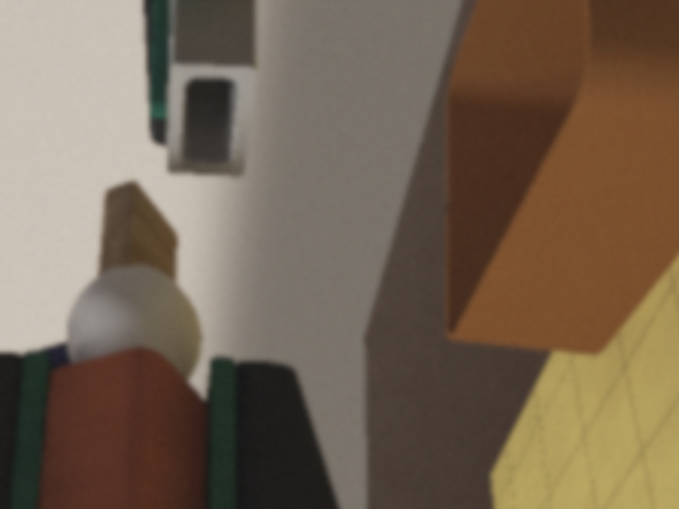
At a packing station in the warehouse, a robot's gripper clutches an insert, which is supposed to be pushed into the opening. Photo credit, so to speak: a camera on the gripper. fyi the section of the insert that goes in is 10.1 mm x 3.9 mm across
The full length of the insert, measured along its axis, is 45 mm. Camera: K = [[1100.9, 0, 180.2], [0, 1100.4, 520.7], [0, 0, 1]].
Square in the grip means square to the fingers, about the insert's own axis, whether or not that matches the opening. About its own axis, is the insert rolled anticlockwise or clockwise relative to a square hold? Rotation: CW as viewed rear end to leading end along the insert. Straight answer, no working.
anticlockwise
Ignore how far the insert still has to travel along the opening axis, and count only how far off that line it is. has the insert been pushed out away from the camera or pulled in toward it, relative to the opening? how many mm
pushed out away from the camera, 10 mm
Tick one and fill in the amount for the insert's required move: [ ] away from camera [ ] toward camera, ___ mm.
Toward camera, 10 mm
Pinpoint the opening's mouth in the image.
[209, 123]
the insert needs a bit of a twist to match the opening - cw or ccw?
cw
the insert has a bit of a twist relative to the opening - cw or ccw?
ccw
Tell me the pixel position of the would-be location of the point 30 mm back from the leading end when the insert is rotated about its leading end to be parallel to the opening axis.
[131, 464]
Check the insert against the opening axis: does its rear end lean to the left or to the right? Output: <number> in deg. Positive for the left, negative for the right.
+0.9
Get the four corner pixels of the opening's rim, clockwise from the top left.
[186, 78], [239, 80], [230, 165], [181, 163]
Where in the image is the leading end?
[142, 213]
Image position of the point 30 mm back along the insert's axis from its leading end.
[126, 463]
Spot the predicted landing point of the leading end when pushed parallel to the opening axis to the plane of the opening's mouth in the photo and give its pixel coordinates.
[143, 193]
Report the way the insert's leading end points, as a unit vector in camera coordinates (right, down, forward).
[0.03, -0.90, 0.43]
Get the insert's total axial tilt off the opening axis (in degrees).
0.9 degrees
